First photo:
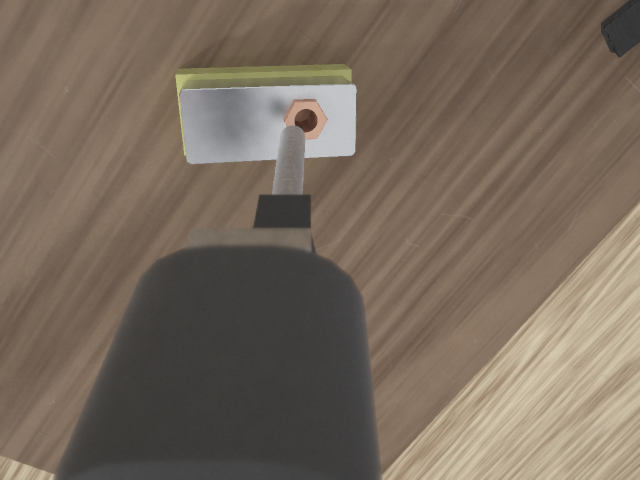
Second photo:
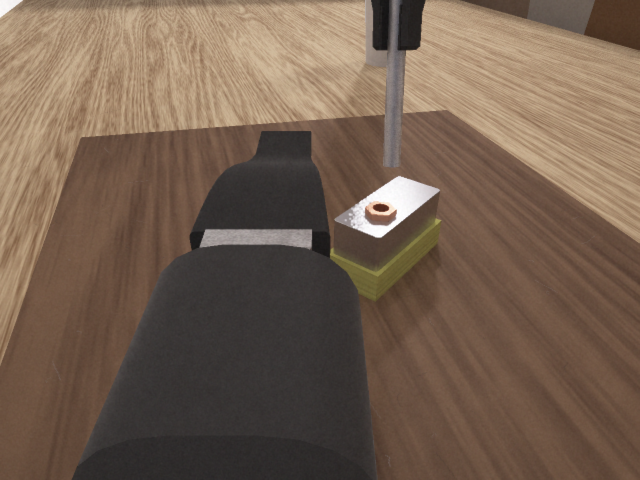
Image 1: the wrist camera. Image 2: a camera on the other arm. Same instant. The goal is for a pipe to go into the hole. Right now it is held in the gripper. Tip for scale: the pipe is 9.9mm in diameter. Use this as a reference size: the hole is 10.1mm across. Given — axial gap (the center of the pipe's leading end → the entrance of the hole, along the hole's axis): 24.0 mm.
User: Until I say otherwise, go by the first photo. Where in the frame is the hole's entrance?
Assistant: (306, 120)

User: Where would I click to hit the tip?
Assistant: (292, 137)

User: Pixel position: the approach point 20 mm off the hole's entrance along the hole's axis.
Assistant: (313, 132)

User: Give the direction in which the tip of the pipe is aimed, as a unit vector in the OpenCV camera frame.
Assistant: [0.00, -0.56, 0.83]

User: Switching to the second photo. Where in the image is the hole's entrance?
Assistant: (381, 207)

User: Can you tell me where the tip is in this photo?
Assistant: (391, 165)

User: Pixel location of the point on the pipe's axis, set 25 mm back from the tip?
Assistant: (393, 121)

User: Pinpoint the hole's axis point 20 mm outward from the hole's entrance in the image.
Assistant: (384, 177)

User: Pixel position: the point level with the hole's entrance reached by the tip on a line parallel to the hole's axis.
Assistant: (387, 202)

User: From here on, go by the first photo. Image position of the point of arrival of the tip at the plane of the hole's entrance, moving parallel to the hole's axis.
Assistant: (286, 123)

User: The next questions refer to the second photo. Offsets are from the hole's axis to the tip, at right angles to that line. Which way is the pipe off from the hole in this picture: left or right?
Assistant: right

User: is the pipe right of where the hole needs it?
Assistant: yes

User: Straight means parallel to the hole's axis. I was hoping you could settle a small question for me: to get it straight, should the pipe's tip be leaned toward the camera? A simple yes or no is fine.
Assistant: No

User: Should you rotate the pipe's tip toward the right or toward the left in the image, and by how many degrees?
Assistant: Toward the left, 3°

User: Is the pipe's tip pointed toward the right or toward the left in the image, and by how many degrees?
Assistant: Toward the right, 3°

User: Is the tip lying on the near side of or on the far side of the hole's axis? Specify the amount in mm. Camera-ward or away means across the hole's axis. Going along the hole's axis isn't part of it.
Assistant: 7.8 mm to the far side

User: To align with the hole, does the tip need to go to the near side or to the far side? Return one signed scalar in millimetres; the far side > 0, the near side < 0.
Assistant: -7.8

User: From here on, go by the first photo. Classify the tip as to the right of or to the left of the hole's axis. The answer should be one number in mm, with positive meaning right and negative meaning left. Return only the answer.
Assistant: -8.6

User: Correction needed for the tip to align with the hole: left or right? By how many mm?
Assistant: 8.6 mm right
